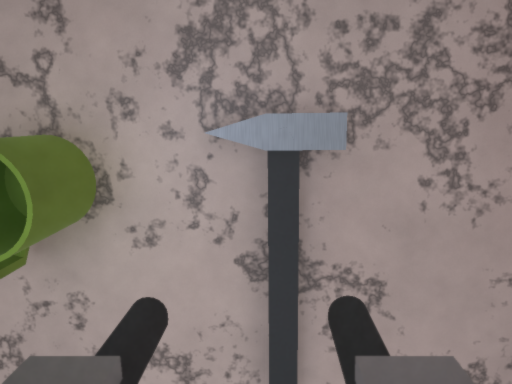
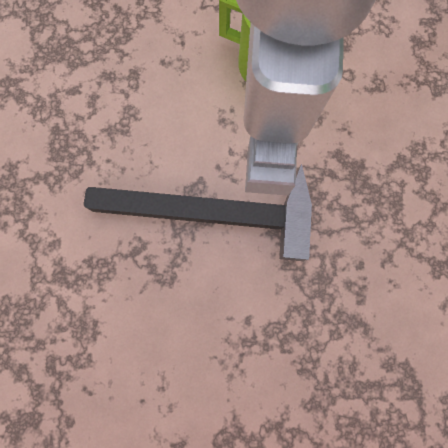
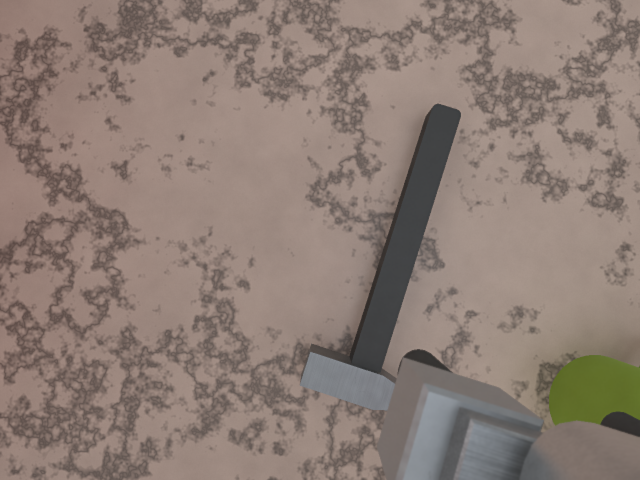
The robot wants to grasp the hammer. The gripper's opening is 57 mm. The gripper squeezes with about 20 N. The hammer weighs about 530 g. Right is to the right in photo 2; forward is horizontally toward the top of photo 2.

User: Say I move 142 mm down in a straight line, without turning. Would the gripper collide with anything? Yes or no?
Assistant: No
